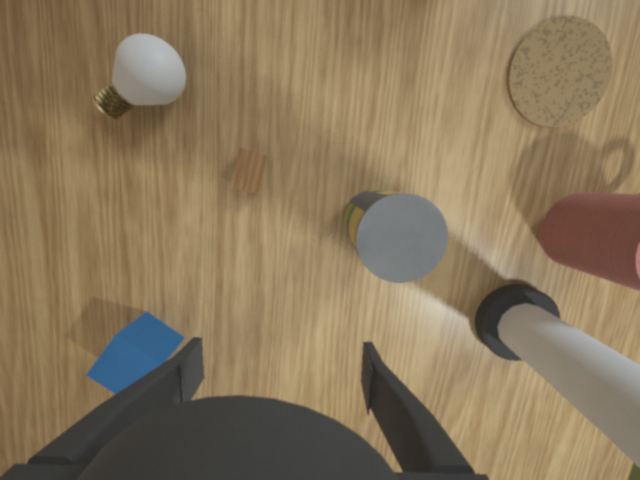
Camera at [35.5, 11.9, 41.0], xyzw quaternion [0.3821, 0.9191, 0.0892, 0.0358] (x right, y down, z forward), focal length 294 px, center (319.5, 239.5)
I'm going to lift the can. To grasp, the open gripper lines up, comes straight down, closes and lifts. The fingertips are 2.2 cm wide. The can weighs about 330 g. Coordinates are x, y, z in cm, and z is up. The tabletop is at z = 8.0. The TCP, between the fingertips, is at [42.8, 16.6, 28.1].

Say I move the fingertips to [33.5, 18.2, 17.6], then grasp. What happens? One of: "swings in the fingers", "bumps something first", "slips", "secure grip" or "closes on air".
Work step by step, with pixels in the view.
Open fingertips: [345, 219] and [441, 222]
Their height above the table: 9.6 cm
Way in: clear.
The fingers overlap it by 2.6 cm from their tips.
Width at the pads: 6.5 cm
Once gripped, the pads press on it head-on.
Weight: about 330 g
Center of mass: [383, 226], 1.0 cm horizontally from the middle of where it's gripped
The pads can hold that.
Answer: secure grip
